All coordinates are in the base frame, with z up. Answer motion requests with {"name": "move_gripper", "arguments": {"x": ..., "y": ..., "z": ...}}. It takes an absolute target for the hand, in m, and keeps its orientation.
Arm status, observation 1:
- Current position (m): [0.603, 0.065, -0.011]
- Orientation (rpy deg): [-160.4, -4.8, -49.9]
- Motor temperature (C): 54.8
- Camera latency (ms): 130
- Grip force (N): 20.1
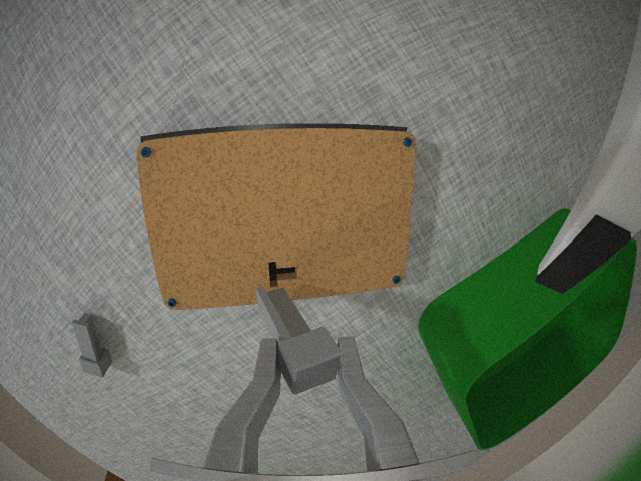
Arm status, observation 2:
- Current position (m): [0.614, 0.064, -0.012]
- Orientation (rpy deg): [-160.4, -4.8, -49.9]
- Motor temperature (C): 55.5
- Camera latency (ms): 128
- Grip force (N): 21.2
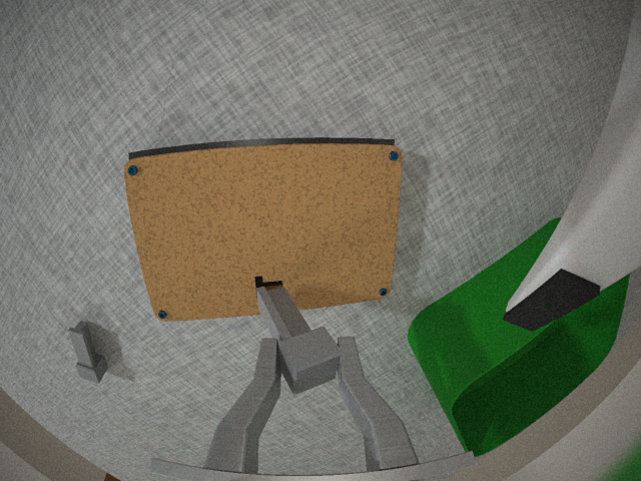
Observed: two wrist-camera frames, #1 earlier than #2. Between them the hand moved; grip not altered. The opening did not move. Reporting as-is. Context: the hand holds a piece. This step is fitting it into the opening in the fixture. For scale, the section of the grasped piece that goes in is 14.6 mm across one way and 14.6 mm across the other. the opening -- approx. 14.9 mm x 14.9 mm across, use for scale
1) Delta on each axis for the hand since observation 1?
[0.011, -0.001, -0.001]

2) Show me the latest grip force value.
21.2 N

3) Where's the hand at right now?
[0.614, 0.064, -0.012]

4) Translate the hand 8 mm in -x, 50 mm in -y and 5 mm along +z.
{"name": "move_gripper", "arguments": {"x": 0.606, "y": 0.014, "z": -0.007}}
